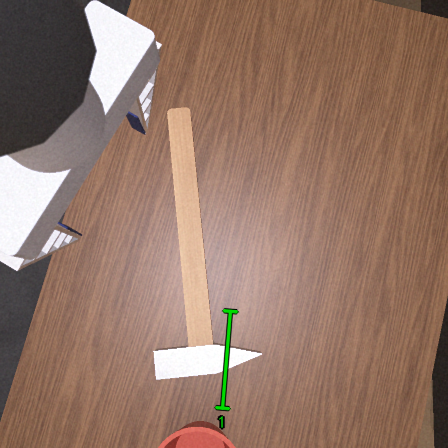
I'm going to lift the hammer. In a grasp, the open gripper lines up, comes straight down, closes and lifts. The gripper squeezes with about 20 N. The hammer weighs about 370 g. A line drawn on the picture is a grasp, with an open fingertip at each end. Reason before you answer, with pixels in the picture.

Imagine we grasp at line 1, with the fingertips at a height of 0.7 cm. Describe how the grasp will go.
Open fingertips: (222, 408) and (230, 311)
Way in: a finger hits the cup at (214, 431).
Answer: A finger hits the cup on the way in.
